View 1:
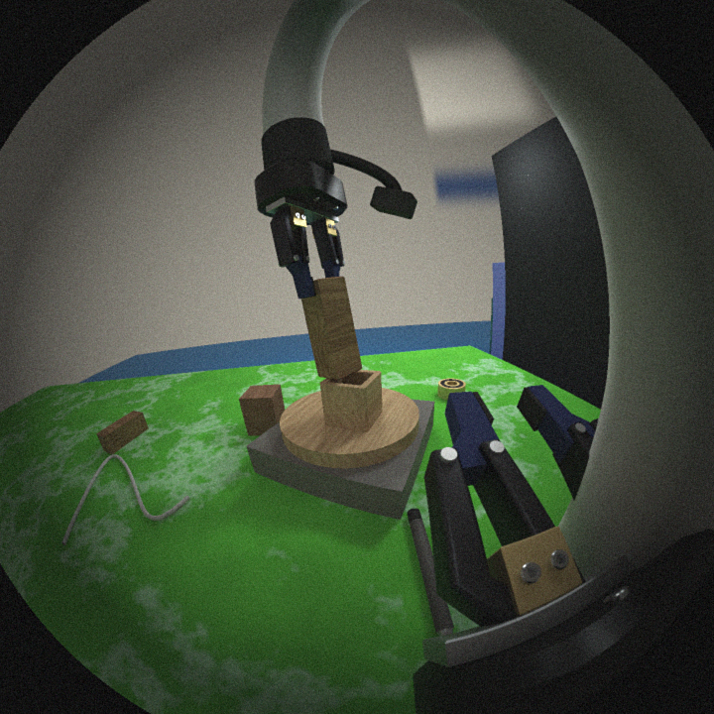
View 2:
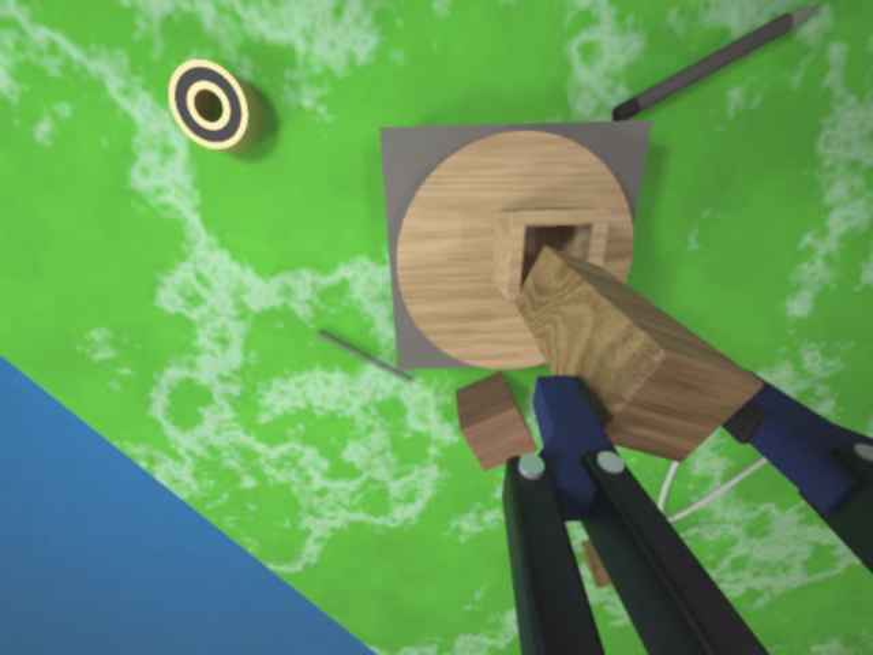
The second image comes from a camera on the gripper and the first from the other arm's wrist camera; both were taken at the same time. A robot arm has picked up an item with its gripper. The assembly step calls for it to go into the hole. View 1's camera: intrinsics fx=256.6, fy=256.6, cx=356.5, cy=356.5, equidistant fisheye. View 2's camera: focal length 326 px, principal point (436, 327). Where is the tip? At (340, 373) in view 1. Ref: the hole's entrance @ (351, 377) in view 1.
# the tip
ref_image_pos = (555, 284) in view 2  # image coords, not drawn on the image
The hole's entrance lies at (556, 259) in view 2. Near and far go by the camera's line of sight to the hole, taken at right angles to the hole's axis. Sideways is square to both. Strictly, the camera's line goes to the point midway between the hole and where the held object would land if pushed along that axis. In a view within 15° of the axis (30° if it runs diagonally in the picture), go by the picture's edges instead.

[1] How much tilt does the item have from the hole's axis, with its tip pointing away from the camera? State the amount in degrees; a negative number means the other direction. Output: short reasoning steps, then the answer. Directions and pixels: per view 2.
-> If it were straight, the item would be seen about 25° from end-on
It's seen about 30° from end-on
Its rear end leans 30 - 25 = 5° further from the camera, so its tip points nearer to the camera
So: -5
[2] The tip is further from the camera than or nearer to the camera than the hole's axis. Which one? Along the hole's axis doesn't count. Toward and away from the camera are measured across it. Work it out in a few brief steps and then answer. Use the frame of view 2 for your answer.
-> View 2: tip at (555, 284), hole at (556, 259)
View 1: tip at (340, 373), hole at (351, 377)
Let g be the gap along the axis, d the offset away from view 2's camera, and s the offset downward in view 2
s ≈ 9.9 mm
In view 2 it looks 5.3 mm out along the axis: 0.39 g + 0.92 d - 0.07 s = 5.3
In view 1 it looks 4.2 mm out along the axis: 0.94 g - 0.19 d + 0.28 s = 4.2
Solving: g = 2.6 mm, d = 5.4 mm
So: further
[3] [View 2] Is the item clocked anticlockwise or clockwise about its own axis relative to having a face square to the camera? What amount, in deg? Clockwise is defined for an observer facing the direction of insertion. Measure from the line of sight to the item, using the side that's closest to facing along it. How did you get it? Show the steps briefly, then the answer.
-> Across its tip, its midline runs from (541, 308) to (570, 257)
Square to the camera, that would run from (532, 302) to (580, 264)
So it's rolled about 24° anticlockwise
So: anticlockwise, 24°
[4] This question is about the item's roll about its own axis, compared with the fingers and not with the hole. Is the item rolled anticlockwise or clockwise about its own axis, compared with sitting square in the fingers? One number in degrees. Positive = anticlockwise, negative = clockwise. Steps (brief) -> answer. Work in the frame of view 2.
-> Across its tip, its midline runs from (541, 308) to (570, 257)
Square in the fingers, that would run from (551, 309) to (560, 256)
So it's rolled about 21° clockwise
So: -21
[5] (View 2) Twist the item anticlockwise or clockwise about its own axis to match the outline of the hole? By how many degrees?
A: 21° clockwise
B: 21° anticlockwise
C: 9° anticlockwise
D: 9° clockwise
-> B
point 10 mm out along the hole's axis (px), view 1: (350, 366)
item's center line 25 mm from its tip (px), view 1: (334, 347)
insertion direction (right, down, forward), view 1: [0.06, 0.96, 0.27]
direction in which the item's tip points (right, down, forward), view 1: [0.19, 0.96, 0.21]
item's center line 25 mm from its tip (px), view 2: (576, 306)
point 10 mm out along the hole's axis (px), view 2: (564, 263)
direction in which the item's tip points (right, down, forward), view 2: [-0.02, -0.49, 0.87]
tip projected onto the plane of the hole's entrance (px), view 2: (553, 282)
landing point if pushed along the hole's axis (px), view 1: (340, 376)
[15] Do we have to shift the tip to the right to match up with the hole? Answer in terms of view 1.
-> yes
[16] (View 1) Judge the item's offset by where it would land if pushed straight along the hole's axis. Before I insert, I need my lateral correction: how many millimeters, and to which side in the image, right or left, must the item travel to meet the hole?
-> 9.9 mm, right
